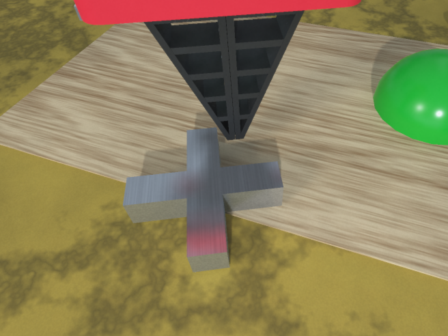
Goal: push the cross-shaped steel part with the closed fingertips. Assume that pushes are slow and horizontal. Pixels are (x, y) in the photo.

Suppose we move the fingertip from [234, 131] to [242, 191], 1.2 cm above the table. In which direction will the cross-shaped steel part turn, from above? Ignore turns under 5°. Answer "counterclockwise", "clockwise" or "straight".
clockwise
